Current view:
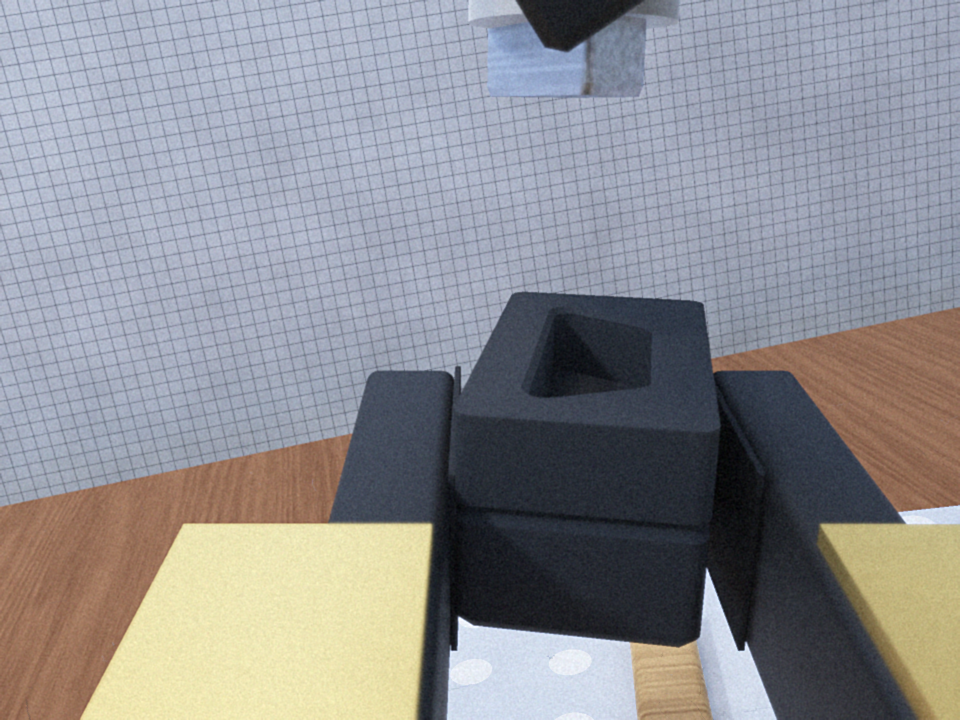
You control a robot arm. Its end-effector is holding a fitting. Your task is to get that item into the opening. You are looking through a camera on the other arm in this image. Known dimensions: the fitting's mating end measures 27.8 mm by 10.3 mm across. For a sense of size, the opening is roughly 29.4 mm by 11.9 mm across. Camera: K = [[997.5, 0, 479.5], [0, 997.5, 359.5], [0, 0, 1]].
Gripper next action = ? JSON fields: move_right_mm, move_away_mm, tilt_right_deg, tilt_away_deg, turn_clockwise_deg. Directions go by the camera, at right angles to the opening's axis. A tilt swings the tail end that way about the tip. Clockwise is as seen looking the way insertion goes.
{"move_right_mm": 4.4, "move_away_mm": -19.2, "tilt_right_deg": 0, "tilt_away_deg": -6, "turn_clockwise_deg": 31}
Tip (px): (568, 96)
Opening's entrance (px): (597, 348)
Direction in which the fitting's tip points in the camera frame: [-0.02, 0.97, 0.24]
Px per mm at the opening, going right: 9.2
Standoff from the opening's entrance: 25 mm
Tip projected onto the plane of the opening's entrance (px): (561, 298)
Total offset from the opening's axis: 20 mm
